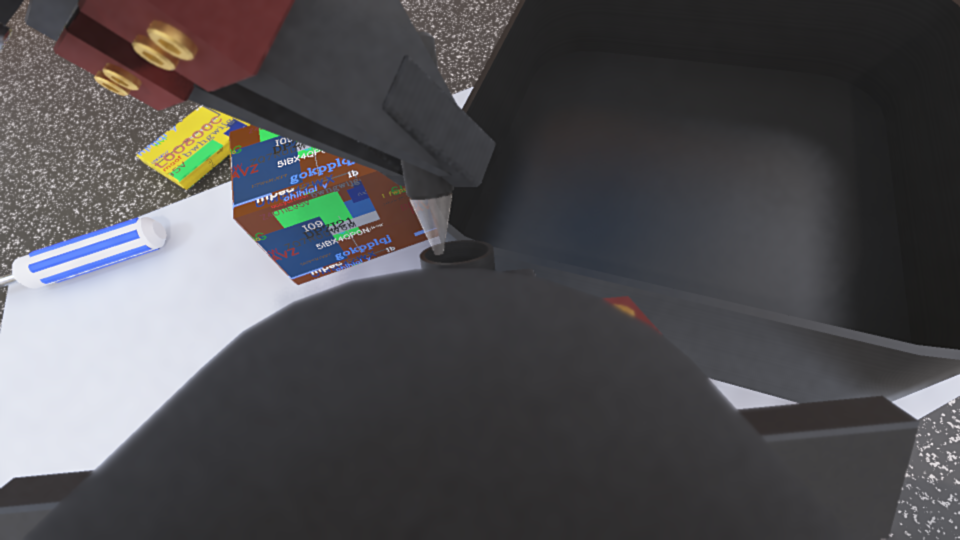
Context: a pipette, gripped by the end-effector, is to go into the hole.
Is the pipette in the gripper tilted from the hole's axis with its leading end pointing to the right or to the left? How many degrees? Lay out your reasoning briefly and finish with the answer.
Leading end at (439, 253)
10 mm back along its center line: (433, 216)
If it were straight, that would be at (434, 216)
The difference has a component of 0.7 px to the left
At about 3.96 px/mm, that's 0.7 / 3.96 = 0.2 mm
Its back end leans asin(0.2 / 10) = 1° that way, so its leading end points to the right
So: 1 degree right
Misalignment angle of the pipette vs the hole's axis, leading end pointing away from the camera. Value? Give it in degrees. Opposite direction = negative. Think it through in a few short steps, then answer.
If it were straight, the pipette would be seen about 72° from end-on
It's seen about 74° from end-on
Its back end leans 74 - 72 = 2° further from the camera, so its leading end points nearer to the camera
So: -2
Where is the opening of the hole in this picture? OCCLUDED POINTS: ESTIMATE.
(456, 251)
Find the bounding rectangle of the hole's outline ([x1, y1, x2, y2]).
[424, 241, 488, 262]
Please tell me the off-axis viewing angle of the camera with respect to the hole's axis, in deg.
72
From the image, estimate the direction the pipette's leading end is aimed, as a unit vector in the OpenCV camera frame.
[0.11, 0.95, 0.31]
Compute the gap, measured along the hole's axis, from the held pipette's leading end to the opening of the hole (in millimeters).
0.2
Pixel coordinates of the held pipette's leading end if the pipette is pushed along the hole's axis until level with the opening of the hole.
(439, 254)
